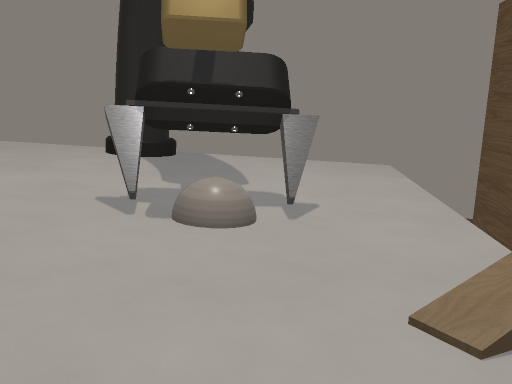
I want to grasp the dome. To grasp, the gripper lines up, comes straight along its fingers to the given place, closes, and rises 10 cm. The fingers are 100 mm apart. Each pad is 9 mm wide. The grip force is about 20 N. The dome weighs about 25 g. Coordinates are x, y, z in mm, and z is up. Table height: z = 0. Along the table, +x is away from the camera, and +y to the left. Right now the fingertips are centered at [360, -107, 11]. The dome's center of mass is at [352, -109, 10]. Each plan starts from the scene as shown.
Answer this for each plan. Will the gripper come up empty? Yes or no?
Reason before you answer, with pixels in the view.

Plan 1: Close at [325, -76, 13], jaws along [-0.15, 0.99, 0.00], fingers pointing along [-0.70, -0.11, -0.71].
Open fingertips: [67, 201] and [239, 205]
Their height above the table: 13 mm
Way in: a finger hits the dome at [237, 185].
Answer: Yes

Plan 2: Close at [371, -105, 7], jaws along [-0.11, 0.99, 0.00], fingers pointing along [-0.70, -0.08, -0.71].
Open fingertips: [135, 199] and [283, 204]
Their height above the table: 7 mm
Way in: clear.
The fingers overlap it by 8 mm from their tips.
They meet a corner or a slope.
That's too steep for friction to hold.
Answer: Yes
